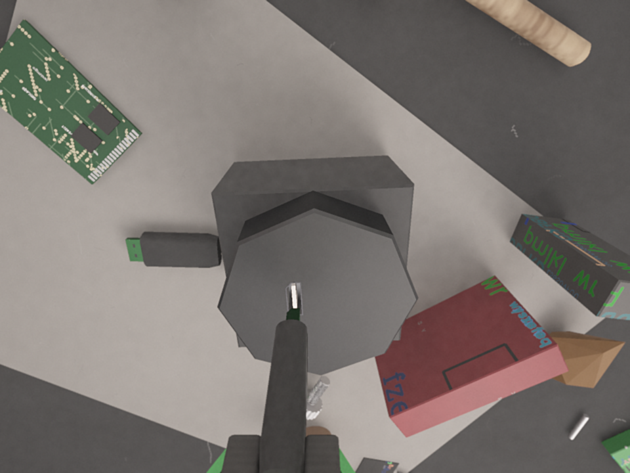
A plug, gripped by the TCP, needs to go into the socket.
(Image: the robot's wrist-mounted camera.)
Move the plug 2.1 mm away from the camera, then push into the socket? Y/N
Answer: No. Tilt the plug's rear end 4° towards the camera, pivoting on its leading end. Twist it 2° counterclockwise, as seen from its rear end. Then make that move, and push it straight in.
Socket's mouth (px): (294, 299)
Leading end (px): (293, 322)
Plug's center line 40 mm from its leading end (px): (284, 440)
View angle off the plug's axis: 44°
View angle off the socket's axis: 36°
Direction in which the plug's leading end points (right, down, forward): [0.00, -0.49, 0.87]
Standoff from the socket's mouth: 16.3 mm
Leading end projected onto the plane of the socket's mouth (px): (295, 294)
